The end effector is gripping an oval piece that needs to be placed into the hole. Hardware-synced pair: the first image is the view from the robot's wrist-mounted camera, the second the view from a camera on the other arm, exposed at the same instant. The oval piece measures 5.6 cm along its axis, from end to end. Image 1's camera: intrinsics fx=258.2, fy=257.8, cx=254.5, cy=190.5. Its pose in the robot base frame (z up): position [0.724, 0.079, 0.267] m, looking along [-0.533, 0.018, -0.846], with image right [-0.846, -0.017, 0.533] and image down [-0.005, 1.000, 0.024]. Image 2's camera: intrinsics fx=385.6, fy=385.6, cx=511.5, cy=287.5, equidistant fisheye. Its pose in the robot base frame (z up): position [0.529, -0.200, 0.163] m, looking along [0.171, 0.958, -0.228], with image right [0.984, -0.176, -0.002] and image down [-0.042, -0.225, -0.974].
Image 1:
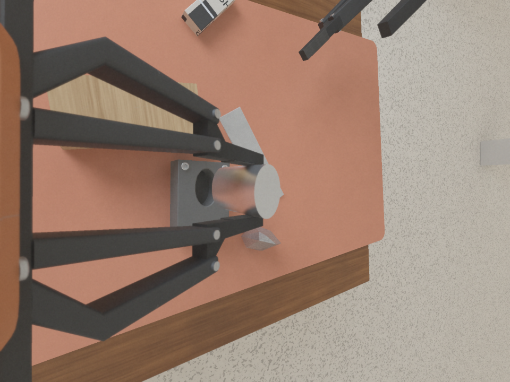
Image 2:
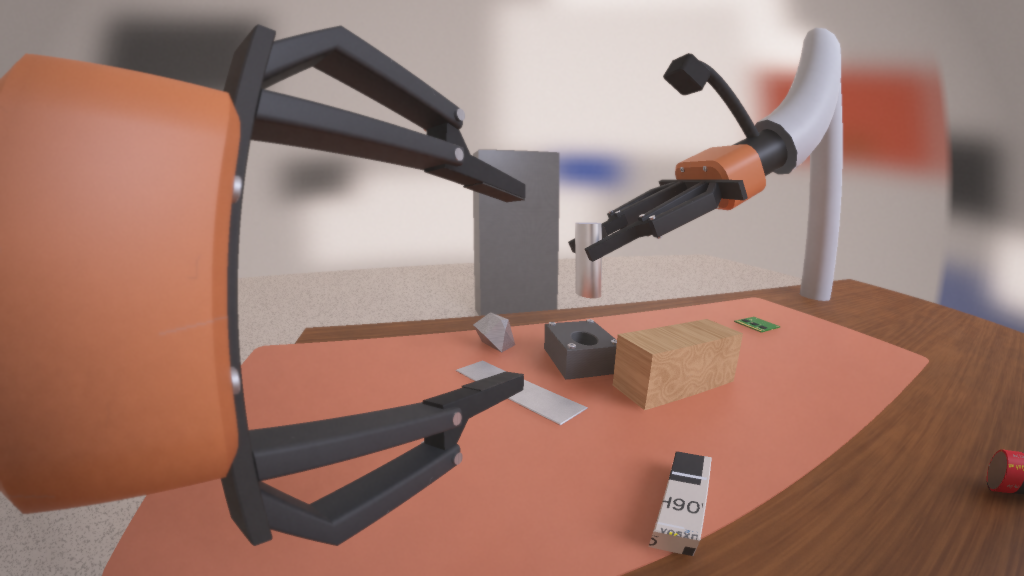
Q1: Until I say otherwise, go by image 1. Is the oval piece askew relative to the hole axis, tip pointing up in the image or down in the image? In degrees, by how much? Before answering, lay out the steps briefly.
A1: Tip at (223, 188)
50 mm back along its center line: (261, 191)
If it were straight, that would be at (259, 189)
The difference has a component of 1.8 px down in the image
At about 1.68 px/mm, that's 1.8 / 1.68 = 1.1 mm
Its rear end leans asin(1.1 / 50) = 1° that way, so its tip points up in the image
Answer: Up, 1°
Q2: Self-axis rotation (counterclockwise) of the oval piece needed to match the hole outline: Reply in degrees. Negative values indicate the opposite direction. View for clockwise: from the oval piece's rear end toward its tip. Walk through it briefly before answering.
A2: Across its tip, its midline runs from (222, 208) to (223, 167)
Matched to the hole, that would run from (222, 208) to (223, 167)
So it's rolled about 0°
Answer: 0
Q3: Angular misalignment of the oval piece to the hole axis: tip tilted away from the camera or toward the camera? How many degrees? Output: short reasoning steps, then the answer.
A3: Tip at (223, 188)
50 mm back along its center line: (261, 191)
If it were straight, that would be at (259, 189)
The difference has a component of 2.2 px away from the camera
At about 1.4 px/mm, that's 2.2 / 1.4 = 1.6 mm
Its rear end leans asin(1.6 / 50) = 2° that way, so its tip points toward the camera
Answer: Toward, 2°
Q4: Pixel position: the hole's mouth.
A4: (206, 187)
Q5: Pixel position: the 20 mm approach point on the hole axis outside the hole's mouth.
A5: (215, 187)
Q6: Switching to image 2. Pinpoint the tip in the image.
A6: (588, 293)
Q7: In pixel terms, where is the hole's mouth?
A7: (584, 337)
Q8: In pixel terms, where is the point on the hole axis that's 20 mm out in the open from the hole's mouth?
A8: (585, 314)
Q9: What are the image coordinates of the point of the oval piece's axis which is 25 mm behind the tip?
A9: (588, 262)
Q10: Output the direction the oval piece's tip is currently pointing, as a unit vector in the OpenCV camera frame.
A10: [0.04, 0.98, 0.21]
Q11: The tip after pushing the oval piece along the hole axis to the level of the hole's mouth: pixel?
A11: (585, 337)
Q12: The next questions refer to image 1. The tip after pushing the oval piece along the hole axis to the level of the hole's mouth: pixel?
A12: (205, 187)
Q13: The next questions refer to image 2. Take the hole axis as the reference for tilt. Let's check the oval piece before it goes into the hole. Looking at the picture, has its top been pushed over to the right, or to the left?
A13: Left
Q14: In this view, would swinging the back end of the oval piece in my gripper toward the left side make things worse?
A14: Yes
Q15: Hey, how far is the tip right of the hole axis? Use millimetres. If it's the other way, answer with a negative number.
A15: 1.5
